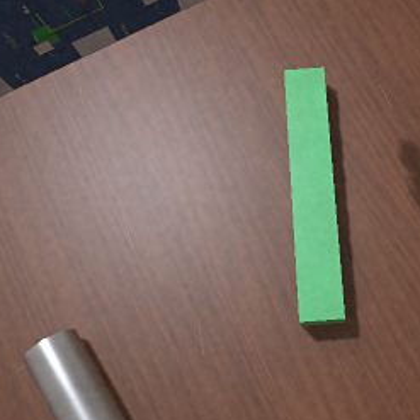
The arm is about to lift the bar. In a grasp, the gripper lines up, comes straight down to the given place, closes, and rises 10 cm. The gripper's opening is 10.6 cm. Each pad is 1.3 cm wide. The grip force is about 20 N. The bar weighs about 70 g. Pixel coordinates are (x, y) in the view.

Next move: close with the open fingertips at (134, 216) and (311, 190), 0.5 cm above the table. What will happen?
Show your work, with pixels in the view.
Way in: a finger hits the bar at (313, 193).
Answer: A finger hits the bar on the way in.
